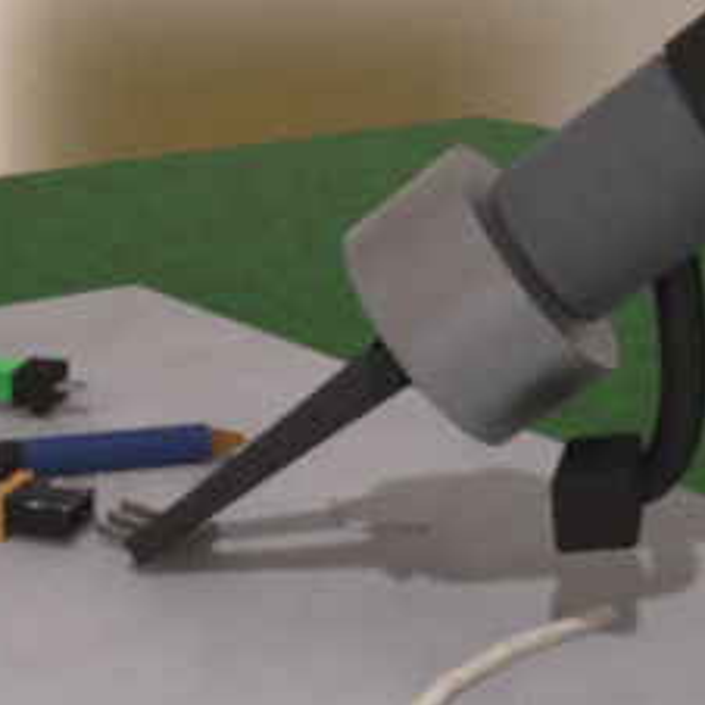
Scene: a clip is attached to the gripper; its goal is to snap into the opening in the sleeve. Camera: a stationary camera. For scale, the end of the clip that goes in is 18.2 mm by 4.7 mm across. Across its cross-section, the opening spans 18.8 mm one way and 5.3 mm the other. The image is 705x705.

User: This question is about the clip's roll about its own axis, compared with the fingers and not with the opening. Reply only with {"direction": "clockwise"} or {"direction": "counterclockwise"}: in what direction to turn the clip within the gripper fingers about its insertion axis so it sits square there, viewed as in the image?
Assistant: {"direction": "clockwise"}
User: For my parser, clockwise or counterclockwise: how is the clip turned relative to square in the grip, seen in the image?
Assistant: counterclockwise
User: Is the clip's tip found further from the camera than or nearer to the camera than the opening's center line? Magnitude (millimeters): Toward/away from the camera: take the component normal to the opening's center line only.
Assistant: Hard to tell from this view: probably between 2 mm nearer and 11 mm further. A closer look or another angle would help.
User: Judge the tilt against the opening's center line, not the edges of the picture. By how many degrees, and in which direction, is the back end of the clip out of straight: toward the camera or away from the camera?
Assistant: 18°, toward the camera
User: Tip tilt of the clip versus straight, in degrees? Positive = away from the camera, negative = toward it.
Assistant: +18°
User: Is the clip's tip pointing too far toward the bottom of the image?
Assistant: No
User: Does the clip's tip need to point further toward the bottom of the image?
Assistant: Yes
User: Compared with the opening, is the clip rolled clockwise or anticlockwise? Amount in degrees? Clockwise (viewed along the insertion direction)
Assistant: Unclear from this view: probably between 6° clockwise and 22° anticlockwise. I'd look again from closer, or from another side.
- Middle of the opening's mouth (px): [81, 512]
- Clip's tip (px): [109, 515]
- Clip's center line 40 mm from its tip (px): [198, 545]
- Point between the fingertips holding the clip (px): [152, 539]
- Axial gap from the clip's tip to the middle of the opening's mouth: 9 mm
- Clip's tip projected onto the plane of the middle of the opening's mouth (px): [86, 511]
